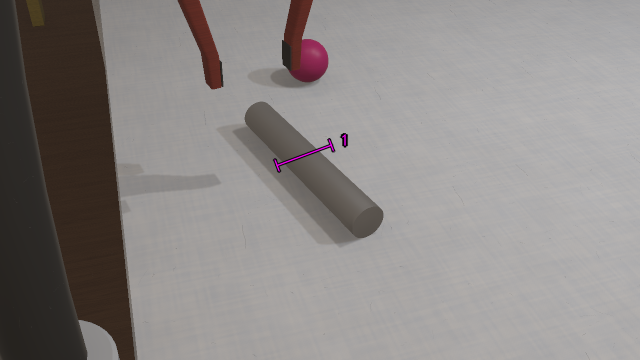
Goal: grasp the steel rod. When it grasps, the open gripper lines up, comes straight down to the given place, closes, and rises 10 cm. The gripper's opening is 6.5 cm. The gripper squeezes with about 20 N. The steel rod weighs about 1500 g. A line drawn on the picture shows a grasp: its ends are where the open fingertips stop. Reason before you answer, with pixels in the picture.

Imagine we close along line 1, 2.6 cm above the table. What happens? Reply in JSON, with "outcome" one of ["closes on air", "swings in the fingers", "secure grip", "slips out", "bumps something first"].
Open fingertips: [277, 165] and [331, 145]
Way in: clear.
The fingers overlap it by 0.8 cm from their tips.
They meet a corner or a slope.
That's too steep for friction to hold.
Answer: {"outcome": "slips out"}
